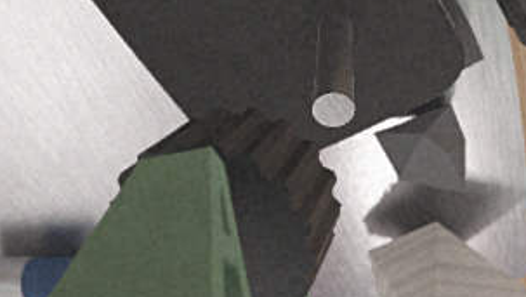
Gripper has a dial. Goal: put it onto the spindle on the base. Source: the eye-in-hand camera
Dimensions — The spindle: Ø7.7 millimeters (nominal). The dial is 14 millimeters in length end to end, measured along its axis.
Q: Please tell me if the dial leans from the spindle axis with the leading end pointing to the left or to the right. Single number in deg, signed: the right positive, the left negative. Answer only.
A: 13
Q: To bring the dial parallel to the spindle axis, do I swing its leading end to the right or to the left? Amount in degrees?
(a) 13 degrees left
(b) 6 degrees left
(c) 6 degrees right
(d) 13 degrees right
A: a
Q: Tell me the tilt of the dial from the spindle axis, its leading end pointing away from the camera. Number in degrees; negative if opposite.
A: 18
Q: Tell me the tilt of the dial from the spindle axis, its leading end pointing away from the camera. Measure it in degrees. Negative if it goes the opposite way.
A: 18
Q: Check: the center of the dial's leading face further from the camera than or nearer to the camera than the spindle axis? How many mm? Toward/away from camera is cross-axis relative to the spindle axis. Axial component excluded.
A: 5.5 mm nearer
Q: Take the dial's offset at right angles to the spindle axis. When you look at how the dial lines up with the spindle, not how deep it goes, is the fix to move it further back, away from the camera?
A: Yes
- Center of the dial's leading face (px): [246, 196]
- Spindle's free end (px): [333, 110]
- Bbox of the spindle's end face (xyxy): [312, 93, 354, 126]
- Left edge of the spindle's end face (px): [312, 108]
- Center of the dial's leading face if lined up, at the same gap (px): [328, 231]
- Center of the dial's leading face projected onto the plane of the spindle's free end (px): [269, 79]
